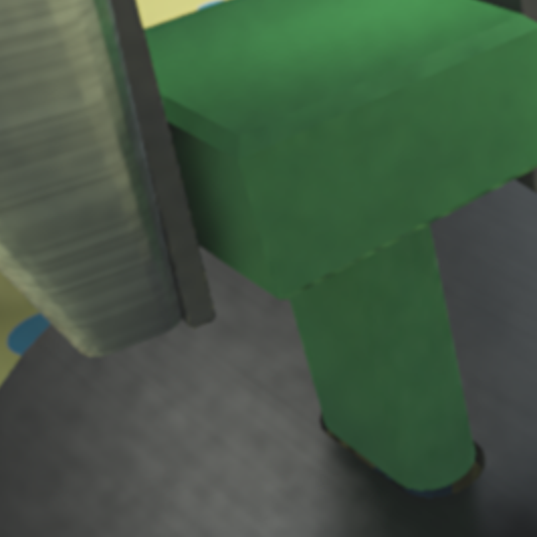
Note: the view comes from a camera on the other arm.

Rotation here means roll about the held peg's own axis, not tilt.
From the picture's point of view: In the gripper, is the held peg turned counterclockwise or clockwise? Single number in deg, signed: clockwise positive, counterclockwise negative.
-6
